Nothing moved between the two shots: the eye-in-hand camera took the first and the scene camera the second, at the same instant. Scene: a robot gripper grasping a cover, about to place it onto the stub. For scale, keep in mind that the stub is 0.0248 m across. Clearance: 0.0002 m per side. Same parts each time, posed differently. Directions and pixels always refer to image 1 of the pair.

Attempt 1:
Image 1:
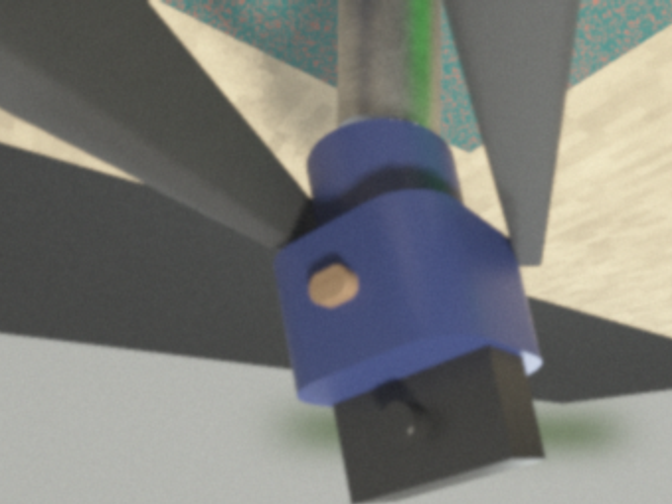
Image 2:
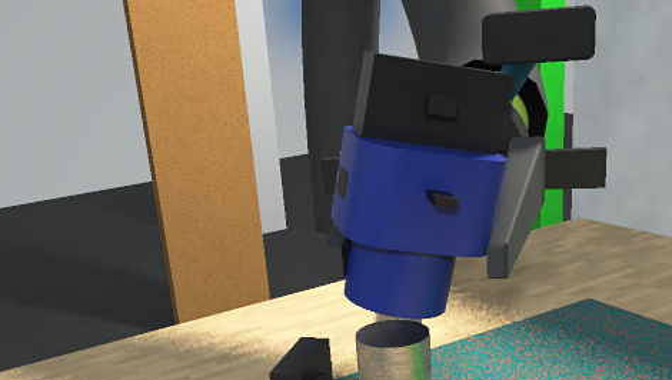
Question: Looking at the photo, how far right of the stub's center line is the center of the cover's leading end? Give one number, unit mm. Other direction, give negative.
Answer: -2
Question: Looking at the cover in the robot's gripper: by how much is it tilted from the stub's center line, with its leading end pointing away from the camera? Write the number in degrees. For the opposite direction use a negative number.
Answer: +8
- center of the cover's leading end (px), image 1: [383, 169]
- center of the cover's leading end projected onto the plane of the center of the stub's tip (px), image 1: [383, 130]

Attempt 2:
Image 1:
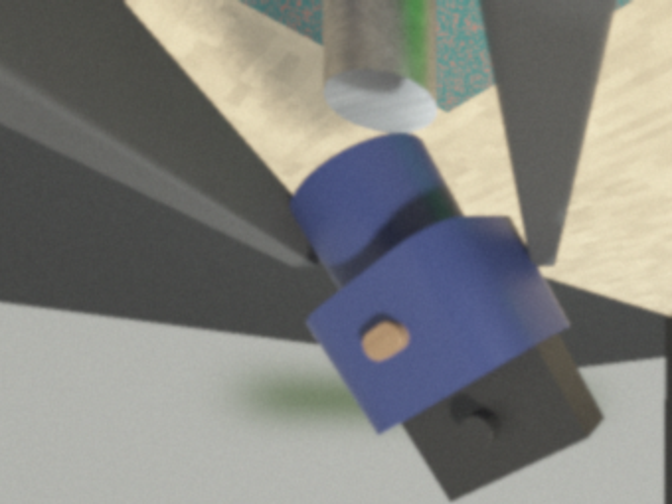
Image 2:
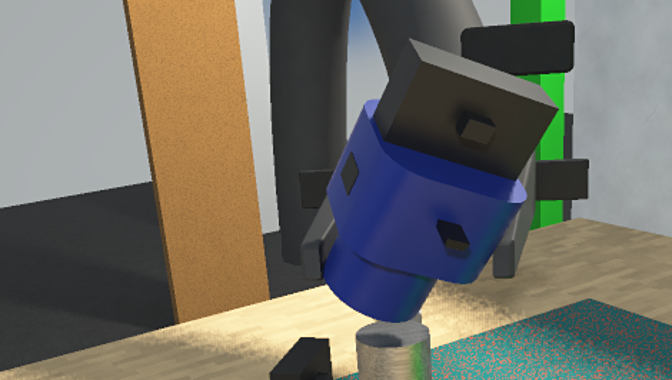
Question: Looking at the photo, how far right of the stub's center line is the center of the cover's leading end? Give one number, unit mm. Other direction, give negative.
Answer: -5
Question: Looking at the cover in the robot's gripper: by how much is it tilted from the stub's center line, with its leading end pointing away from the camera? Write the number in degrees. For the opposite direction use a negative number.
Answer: 0
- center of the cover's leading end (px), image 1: [358, 178]
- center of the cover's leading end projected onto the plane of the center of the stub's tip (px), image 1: [358, 106]

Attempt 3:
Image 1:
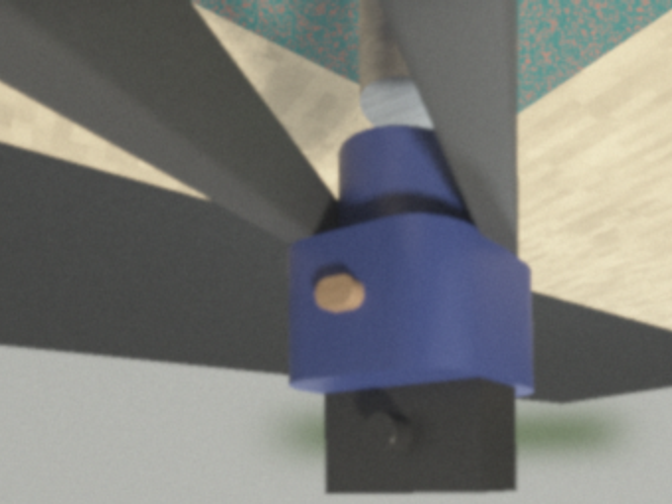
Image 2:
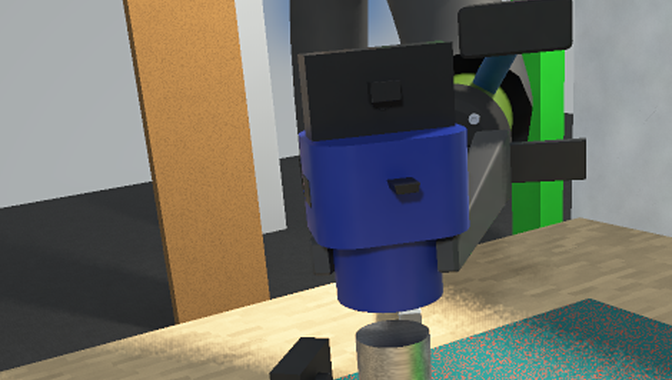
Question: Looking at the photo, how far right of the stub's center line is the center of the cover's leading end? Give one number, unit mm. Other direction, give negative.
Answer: 0
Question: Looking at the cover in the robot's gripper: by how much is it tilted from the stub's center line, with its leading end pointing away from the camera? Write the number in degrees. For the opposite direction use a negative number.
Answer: 0
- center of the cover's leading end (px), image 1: [415, 167]
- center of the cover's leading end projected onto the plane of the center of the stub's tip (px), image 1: [414, 111]
